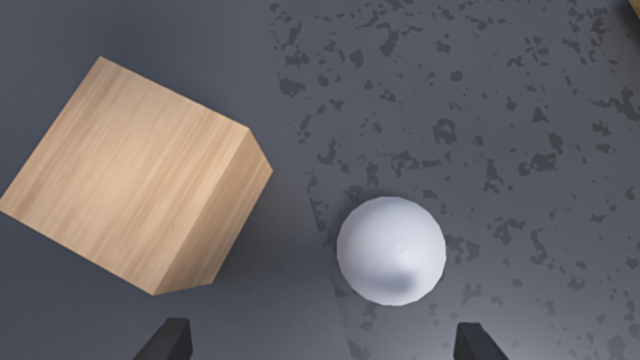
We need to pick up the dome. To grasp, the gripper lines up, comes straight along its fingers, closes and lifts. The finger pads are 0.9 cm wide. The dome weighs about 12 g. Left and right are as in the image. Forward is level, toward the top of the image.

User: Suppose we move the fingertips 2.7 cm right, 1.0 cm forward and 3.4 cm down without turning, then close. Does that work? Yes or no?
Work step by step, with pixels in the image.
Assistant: Open fingertips: (295, 289) and (492, 292)
Their height above the table: 0.6 cm
Way in: clear.
The fingers overlap it by 0.7 cm from their tips.
They meet a corner or a slope.
That's too steep for friction to hold.
Answer: No
